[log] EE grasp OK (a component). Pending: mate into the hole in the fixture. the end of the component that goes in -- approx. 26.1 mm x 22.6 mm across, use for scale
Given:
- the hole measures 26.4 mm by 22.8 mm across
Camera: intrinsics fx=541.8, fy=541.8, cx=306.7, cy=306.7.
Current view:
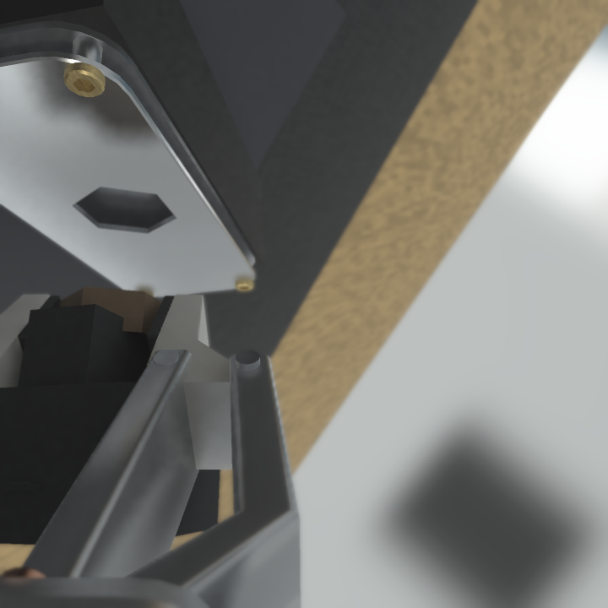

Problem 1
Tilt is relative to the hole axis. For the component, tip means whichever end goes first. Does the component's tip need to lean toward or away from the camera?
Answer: It needs to lean away from the camera.
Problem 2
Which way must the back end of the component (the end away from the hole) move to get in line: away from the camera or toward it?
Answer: Toward it
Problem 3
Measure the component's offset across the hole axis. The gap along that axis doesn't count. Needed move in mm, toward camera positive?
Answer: -5.0 mm
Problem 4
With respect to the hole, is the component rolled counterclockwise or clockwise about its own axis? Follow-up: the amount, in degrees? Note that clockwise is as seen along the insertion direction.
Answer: 6 deg counterclockwise
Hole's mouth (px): (126, 212)
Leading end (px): (118, 303)
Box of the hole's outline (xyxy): [75, 187, 174, 232]
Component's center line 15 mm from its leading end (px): (111, 365)
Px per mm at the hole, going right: 4.0
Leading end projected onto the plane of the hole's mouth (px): (124, 202)
